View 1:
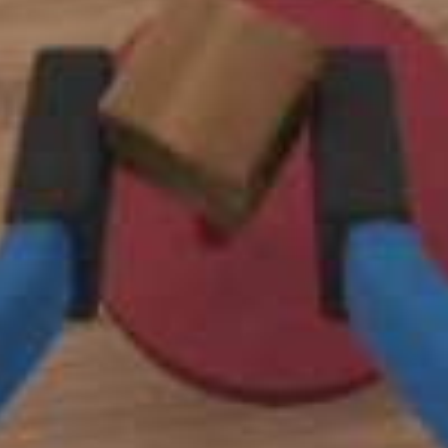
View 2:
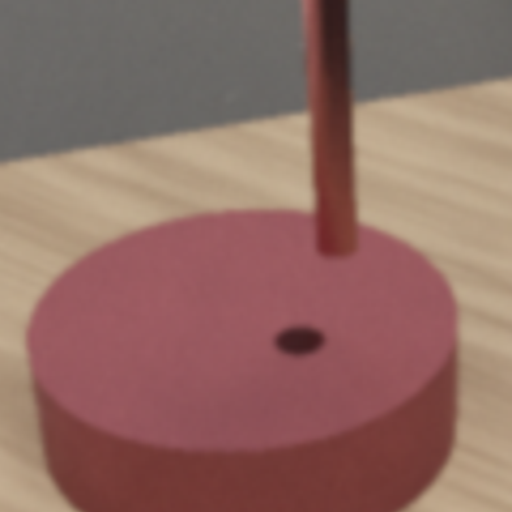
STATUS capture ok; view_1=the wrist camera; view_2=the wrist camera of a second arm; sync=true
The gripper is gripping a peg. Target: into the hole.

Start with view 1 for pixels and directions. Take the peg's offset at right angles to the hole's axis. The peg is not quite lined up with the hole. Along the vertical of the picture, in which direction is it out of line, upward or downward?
Downward
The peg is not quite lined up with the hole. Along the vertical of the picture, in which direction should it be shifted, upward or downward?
Upward
